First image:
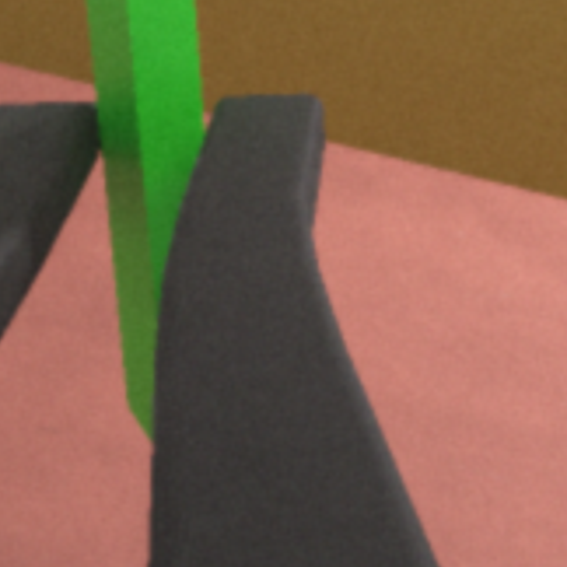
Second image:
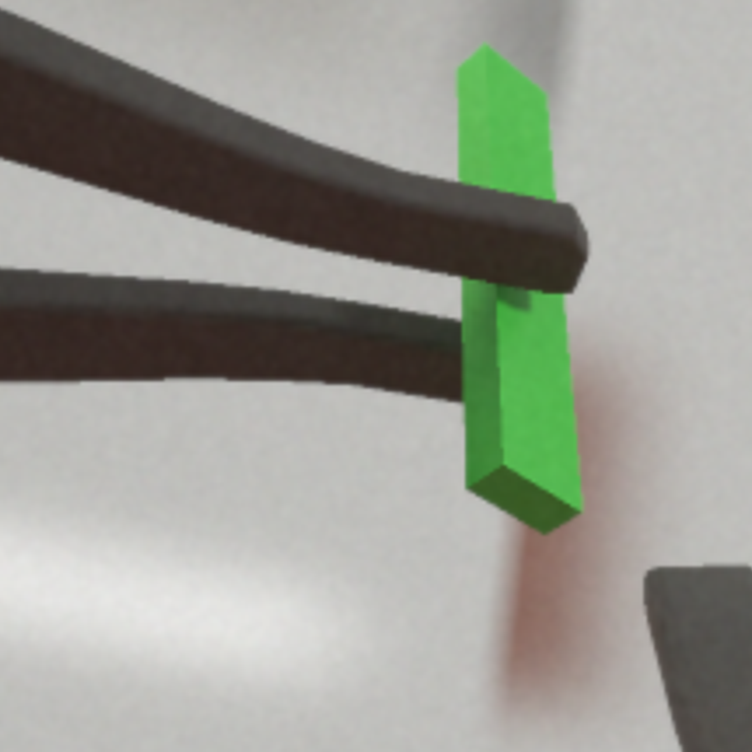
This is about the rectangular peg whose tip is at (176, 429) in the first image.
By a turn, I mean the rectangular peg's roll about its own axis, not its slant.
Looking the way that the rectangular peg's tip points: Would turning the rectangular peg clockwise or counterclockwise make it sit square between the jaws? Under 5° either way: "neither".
clockwise
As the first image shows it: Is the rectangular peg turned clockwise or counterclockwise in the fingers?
counterclockwise
